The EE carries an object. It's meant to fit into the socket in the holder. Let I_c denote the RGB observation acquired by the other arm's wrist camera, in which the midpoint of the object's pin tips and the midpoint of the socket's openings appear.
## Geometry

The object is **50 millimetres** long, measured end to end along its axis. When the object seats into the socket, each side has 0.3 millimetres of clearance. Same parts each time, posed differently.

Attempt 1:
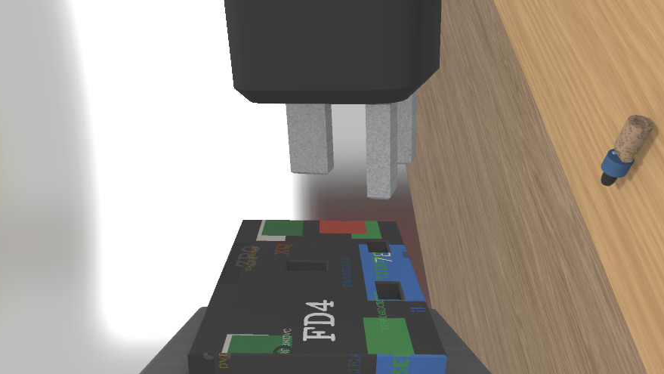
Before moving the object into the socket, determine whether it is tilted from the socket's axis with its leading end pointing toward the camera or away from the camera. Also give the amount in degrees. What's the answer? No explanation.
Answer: Away, 1.1 degrees
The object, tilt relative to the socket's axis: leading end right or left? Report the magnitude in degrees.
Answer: Right, 3.7 degrees
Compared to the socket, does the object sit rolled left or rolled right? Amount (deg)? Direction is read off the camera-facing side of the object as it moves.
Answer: Left, 18.6 degrees
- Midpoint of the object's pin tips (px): [347, 173]
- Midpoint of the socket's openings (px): [340, 265]
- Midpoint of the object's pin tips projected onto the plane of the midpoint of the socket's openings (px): [344, 272]
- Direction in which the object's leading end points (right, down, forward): [0.05, 0.93, 0.37]

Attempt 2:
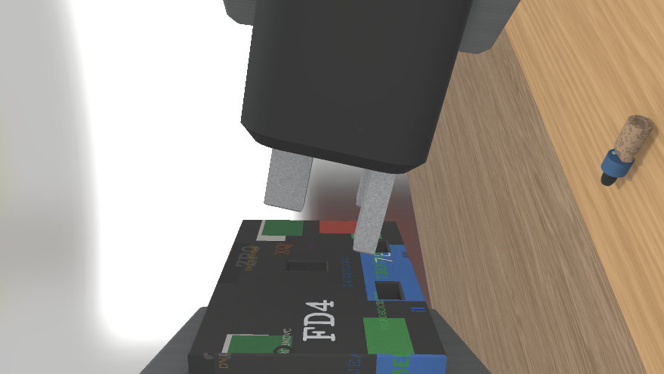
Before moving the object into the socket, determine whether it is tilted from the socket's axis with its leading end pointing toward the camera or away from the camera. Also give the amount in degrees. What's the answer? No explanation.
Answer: Away, 3.1 degrees
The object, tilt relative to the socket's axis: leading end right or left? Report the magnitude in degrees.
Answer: Left, 10.3 degrees
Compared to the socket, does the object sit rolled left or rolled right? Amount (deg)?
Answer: Left, 4.8 degrees
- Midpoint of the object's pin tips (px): [319, 213]
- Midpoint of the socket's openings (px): [340, 265]
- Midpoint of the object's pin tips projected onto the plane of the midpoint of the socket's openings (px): [318, 272]
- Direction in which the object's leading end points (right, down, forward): [-0.20, 0.90, 0.40]

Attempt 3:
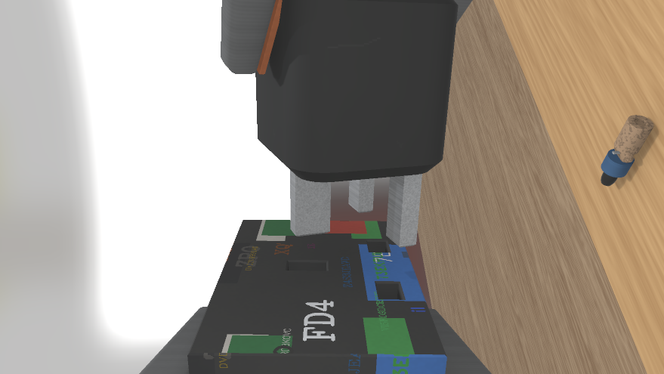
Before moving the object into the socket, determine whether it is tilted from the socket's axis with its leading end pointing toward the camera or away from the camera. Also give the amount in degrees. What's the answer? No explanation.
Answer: 0.0 degrees
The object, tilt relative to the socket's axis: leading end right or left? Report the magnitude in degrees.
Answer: 0.0 degrees
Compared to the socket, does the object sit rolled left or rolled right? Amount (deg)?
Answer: Right, 19.2 degrees
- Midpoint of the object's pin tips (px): [341, 228]
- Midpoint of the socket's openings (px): [340, 265]
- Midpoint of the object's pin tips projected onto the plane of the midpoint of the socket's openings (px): [340, 254]
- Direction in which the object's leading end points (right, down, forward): [-0.02, 0.93, 0.35]

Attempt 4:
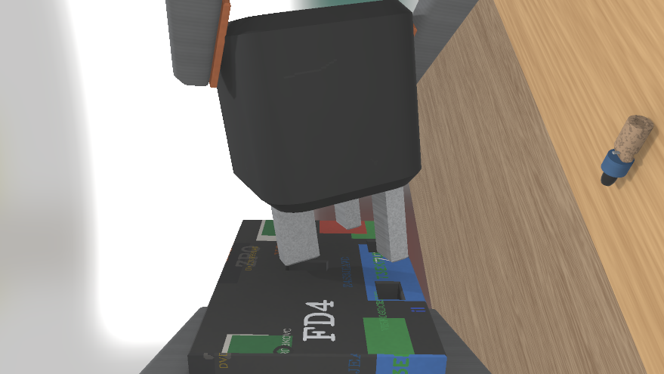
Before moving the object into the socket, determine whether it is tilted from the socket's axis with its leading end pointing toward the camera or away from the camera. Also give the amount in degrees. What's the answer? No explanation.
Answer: Away, 0.3 degrees
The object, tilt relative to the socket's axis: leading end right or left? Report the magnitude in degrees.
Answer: Right, 8.0 degrees
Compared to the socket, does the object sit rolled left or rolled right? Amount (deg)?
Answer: Right, 22.0 degrees
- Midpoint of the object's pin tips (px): [331, 250]
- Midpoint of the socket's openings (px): [340, 265]
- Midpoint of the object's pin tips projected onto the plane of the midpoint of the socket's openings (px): [330, 261]
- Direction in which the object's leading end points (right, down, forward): [0.12, 0.93, 0.35]

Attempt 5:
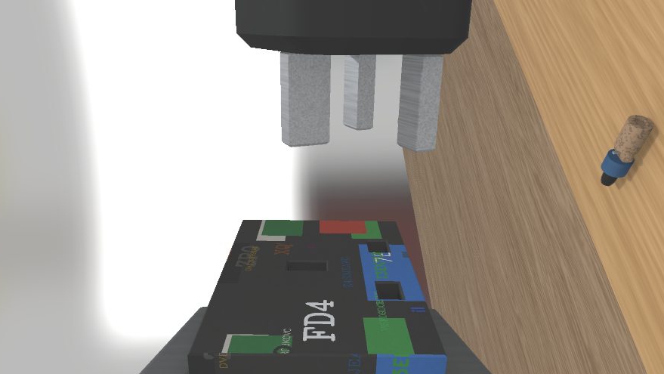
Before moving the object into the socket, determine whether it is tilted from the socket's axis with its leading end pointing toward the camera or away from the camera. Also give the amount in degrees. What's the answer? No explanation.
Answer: Toward, 0.2 degrees
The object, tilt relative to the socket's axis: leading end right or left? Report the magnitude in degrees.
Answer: Right, 0.2 degrees
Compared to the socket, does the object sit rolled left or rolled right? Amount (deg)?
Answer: Right, 24.7 degrees
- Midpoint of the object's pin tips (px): [341, 140]
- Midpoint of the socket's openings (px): [340, 265]
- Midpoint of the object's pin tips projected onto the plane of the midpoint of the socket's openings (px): [337, 277]
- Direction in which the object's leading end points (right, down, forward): [-0.01, 0.94, 0.35]
